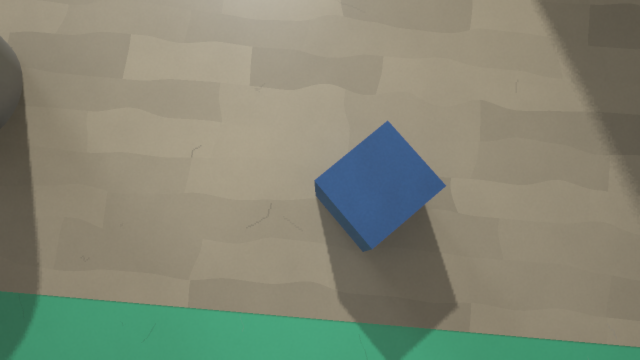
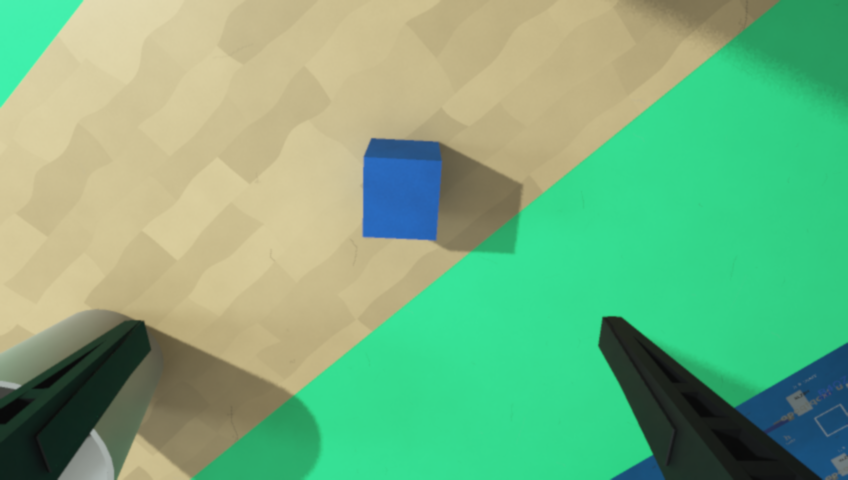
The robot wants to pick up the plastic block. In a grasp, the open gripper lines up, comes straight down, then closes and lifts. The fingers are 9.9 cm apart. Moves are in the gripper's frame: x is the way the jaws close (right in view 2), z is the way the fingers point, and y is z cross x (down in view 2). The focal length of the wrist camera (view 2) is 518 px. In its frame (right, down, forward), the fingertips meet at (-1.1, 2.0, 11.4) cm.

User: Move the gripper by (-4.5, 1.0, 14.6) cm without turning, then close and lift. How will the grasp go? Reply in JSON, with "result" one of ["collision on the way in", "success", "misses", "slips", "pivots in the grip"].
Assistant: {"result": "collision on the way in"}

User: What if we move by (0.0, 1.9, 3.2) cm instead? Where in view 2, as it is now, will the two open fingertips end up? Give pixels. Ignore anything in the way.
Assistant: (214, 329) and (556, 326)

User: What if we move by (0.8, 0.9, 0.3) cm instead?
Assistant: (195, 361) and (623, 357)

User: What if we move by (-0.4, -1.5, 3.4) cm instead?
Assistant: (181, 217) and (550, 215)

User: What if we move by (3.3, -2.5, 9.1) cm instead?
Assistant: (347, 134) and (619, 133)
